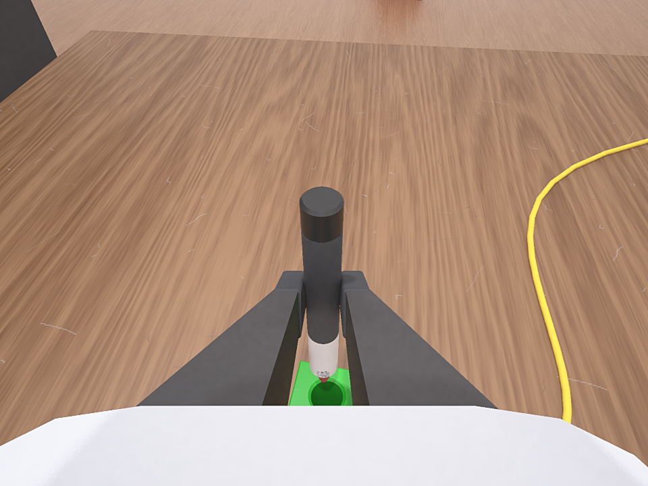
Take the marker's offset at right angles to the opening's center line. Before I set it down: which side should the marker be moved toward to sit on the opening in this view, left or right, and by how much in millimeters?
Right, 1.5 millimeters
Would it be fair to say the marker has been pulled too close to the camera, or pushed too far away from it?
pushed
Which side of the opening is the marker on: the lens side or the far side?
the far side
